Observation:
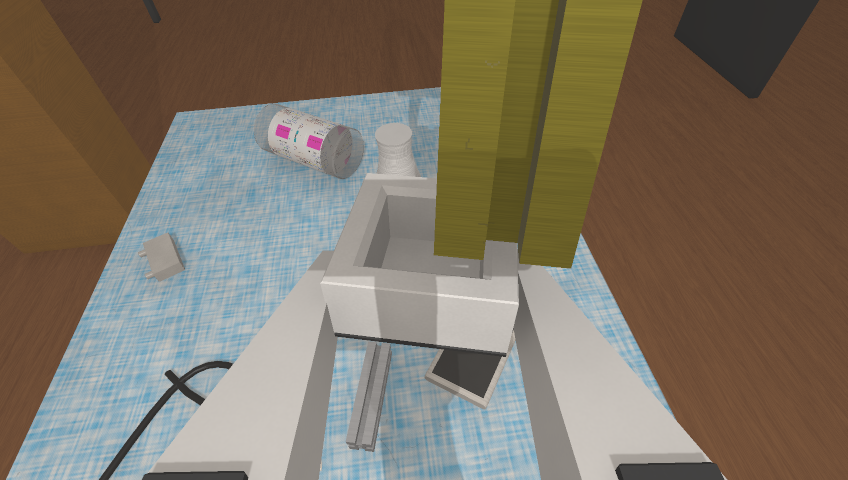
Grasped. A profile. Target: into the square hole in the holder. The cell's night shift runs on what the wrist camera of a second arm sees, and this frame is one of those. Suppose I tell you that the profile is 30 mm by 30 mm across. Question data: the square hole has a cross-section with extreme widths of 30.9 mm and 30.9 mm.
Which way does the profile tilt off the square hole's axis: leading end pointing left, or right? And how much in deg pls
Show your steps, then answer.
Leading end at [500, 227]
30 mm back along its center line: [517, 105]
If it were straight, that would be at [518, 115]
The difference has a component of 0.3 px right
At about 4.92 px/mm, that's 0.3 / 4.92 = 0.1 mm
Its rear end leans asin(0.1 / 30) = 0° that way
So: 0°
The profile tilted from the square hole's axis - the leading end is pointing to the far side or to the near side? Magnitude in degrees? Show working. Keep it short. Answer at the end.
If it were straight, the profile would be seen about 49° from end-on
It's seen about 60° from end-on
Its rear end leans 60 - 49 = 11° to the far side, so its leading end points to the near side
So: near side, 11°
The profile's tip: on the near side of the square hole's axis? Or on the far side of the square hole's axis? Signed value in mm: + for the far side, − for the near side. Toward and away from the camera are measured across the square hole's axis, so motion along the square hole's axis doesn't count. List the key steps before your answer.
Leading end at [500, 227], square hole at [429, 226]
Gap along the axis ≈ 7.8 mm
Pushed straight in, it lands at [496, 249]
Its miss has a component of 17.3 px to the near side
Scale that way ≈ 2.5 px/mm
Offset = 17.3 / 2.5 = 6.9 mm
So: -6.9
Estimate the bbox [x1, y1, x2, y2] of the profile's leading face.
[433, 195, 571, 268]
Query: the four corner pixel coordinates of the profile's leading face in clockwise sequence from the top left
[445, 195], [554, 204], [571, 268], [433, 255]
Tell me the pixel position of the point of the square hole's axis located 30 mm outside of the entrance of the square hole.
[431, 128]
